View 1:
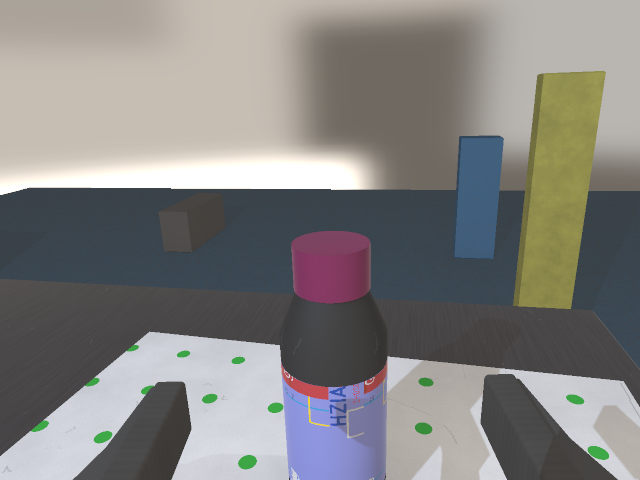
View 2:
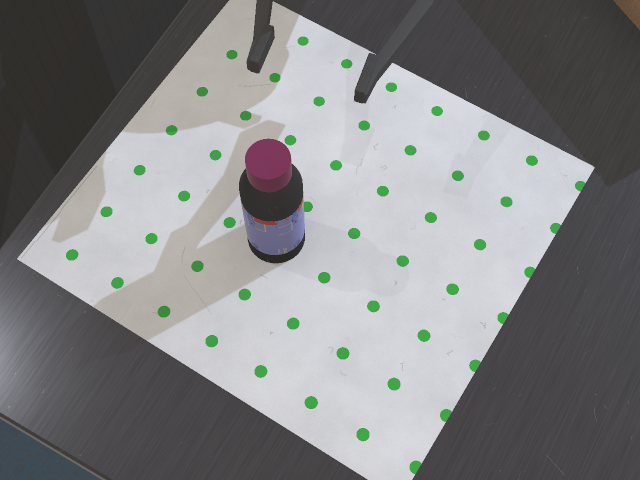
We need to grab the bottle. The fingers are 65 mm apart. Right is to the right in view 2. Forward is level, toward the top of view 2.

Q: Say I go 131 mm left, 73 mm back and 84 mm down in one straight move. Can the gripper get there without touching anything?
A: No
